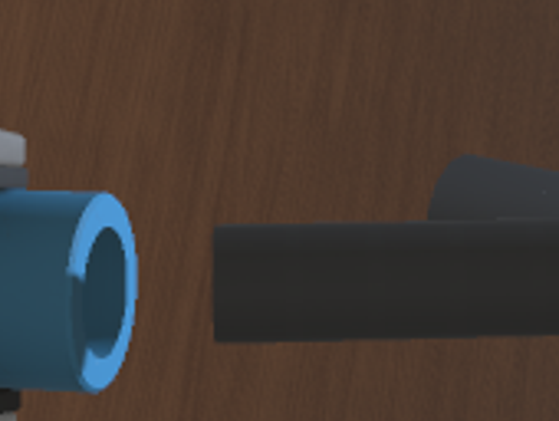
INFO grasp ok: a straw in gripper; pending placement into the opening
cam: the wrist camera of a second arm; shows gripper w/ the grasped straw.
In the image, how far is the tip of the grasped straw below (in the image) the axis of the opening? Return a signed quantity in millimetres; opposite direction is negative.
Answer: -1.1

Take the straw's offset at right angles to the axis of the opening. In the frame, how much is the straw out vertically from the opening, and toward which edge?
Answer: 1.1 mm, toward the top edge

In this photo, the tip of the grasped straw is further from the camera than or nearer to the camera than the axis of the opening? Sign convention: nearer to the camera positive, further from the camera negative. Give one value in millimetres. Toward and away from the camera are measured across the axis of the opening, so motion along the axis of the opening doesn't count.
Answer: 4.3

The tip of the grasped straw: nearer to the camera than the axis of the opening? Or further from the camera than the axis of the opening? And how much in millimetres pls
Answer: Nearer, 4.3 mm

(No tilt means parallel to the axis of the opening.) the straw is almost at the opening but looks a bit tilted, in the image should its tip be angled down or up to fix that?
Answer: its tip should be angled up.

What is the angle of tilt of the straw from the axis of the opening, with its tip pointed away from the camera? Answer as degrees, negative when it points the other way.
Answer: -13

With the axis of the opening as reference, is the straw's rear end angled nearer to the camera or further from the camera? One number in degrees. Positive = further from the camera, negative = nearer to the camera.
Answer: 13

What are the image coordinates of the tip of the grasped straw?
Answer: (215, 284)

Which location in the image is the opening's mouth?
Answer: (105, 292)

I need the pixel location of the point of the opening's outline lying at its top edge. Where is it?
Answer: (109, 226)

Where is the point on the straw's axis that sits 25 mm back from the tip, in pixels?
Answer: (502, 278)

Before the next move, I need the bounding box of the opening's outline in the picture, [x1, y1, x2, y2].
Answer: [82, 226, 127, 359]

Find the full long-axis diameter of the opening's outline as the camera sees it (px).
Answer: 133 px

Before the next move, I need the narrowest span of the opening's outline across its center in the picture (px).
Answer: 45 px

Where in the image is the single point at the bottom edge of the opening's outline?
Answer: (101, 359)

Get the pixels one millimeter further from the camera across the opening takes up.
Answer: 3.8

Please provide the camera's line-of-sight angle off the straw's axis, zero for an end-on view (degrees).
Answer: 87°

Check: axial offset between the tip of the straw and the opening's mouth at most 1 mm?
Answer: No

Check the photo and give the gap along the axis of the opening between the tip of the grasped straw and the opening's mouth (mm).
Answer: 11.3 mm

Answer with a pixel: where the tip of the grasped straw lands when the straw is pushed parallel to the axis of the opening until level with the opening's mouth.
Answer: (89, 279)
